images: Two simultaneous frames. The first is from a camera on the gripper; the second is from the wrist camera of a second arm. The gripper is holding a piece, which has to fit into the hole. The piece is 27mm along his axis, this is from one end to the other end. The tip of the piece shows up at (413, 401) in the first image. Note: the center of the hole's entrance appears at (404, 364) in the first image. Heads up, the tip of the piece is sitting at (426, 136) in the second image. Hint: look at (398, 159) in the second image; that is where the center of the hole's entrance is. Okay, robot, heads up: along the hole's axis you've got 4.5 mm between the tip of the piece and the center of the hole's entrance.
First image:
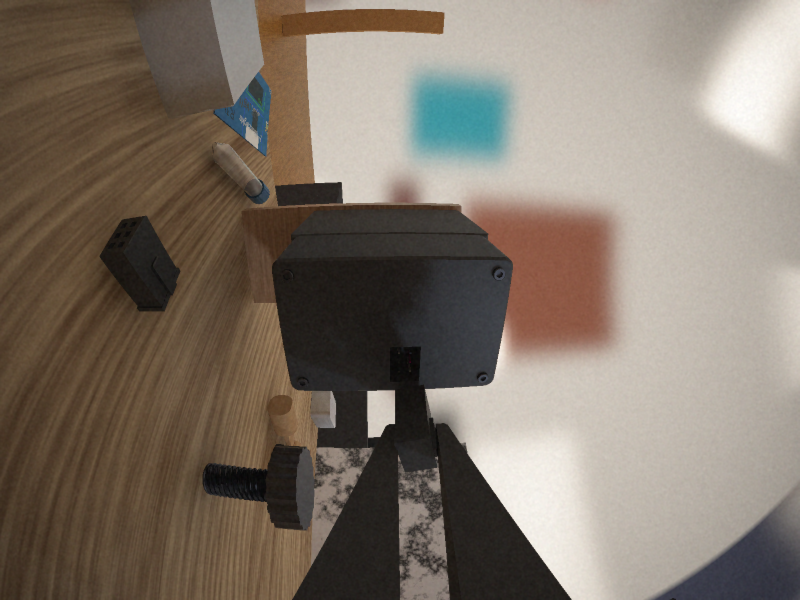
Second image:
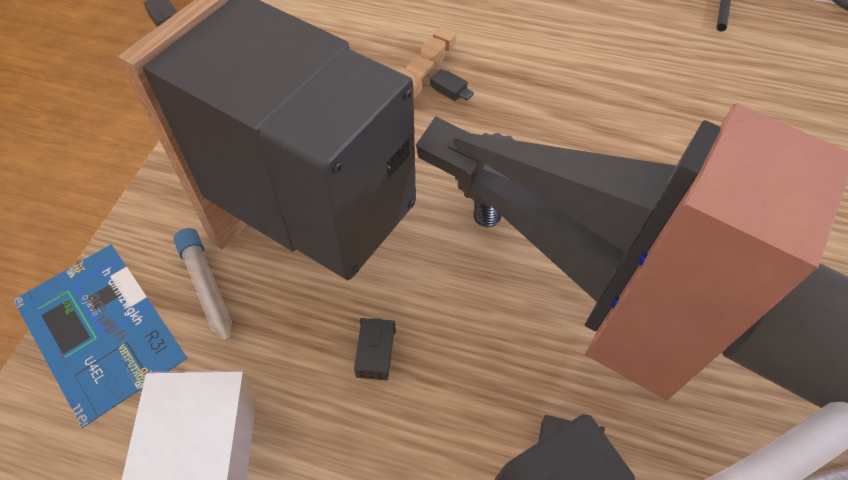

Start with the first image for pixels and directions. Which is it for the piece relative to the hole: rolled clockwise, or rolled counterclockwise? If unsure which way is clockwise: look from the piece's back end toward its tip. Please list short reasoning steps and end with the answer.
Across its tip, its midline runs from (399, 403) to (427, 398)
Matched to the hole, that would run from (399, 401) to (427, 401)
So it's rolled about 13° counterclockwise
Answer: counterclockwise
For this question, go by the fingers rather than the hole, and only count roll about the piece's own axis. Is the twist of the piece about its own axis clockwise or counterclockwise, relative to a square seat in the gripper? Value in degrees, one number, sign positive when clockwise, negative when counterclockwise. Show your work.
Across its tip, its midline runs from (399, 403) to (427, 398)
Square in the fingers, that would run from (399, 401) to (427, 401)
So it's rolled about 13° counterclockwise
Answer: -13
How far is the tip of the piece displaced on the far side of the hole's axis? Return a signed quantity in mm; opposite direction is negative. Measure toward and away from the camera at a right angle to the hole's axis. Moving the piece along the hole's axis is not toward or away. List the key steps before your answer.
The first image: tip at (413, 401), hole at (404, 364)
The second image: tip at (426, 136), hole at (398, 159)
Let g be the gap along the axis, d the offset away from the first image's camera, and s the offset to the right in the first image
s ≈ 1.2 mm
In the first image it looks 14.4 mm out along the axis: 0.59 g + 0.81 d - 0.01 s = 14.4
In the second image it looks 6.2 mm out along the axis: 0.92 g + 0.17 d - 0.36 s = 6.2
Solving: g = 4.5 mm, d = 14.5 mm
Answer: 14.5
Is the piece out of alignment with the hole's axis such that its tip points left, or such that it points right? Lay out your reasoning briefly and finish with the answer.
Tip at (413, 401)
20 mm back along its center line: (415, 441)
If it were straight, that would be at (419, 439)
The difference has a component of 3.4 px left
At about 2.96 px/mm, that's 3.4 / 2.96 = 1.1 mm
Its back end leans asin(1.1 / 20) = 3° that way, so its tip points right
Answer: right
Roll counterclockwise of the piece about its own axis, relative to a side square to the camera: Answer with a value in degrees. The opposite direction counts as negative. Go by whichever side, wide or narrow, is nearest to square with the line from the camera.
8
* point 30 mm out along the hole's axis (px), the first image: (412, 422)
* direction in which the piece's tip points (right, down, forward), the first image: [-0.01, -0.45, 0.89]
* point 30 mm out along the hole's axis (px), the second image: (459, 191)
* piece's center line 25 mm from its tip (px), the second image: (478, 163)
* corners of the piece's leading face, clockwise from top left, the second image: (435, 115), (436, 129), (417, 157), (415, 145)
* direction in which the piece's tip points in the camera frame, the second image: [-0.85, -0.47, 0.25]
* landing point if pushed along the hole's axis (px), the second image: (417, 132)
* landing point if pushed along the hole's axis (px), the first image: (412, 393)
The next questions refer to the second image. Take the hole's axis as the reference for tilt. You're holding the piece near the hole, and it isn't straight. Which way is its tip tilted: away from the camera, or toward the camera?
toward
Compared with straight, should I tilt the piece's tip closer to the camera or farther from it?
Farther from the camera.
